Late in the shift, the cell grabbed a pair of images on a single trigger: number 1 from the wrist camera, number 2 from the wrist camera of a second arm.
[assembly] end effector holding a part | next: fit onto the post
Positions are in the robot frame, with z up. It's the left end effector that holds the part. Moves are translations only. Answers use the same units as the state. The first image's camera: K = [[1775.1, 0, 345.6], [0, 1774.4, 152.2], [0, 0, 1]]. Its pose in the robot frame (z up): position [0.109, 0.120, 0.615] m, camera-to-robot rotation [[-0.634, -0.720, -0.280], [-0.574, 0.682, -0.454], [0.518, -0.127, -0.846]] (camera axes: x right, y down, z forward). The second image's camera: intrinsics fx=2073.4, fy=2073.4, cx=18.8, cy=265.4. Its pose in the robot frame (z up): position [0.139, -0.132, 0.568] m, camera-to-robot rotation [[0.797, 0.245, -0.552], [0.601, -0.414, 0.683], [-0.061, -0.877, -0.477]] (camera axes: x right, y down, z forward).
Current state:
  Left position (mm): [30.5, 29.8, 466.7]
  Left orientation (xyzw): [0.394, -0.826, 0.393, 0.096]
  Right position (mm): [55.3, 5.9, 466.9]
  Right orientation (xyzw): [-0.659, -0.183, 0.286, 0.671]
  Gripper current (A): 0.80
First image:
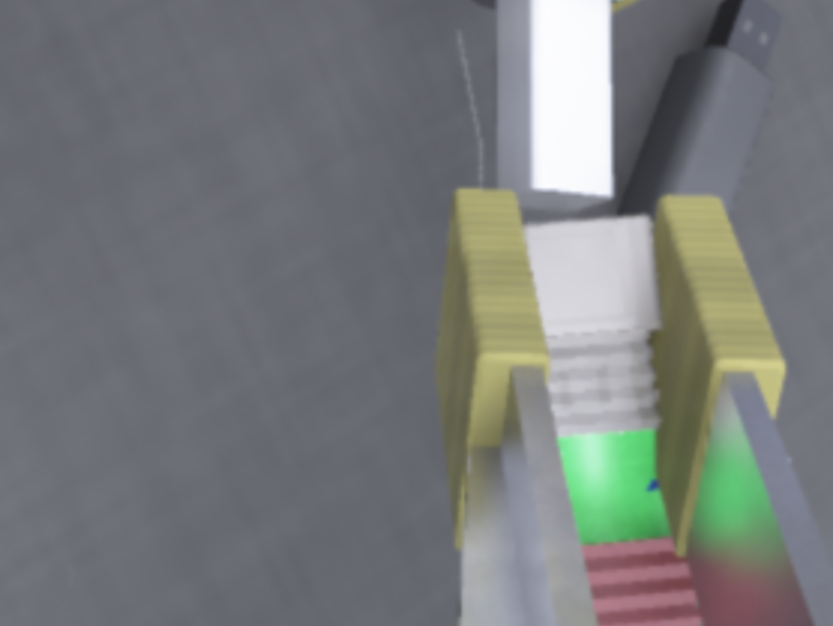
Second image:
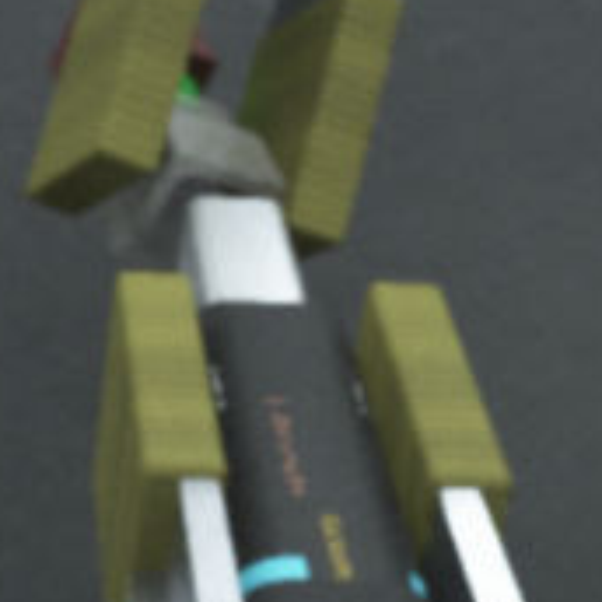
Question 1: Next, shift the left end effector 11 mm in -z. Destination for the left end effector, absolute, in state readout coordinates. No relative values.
[30.5, 29.8, 455.7]

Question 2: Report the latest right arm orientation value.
[-0.659, -0.183, 0.286, 0.671]
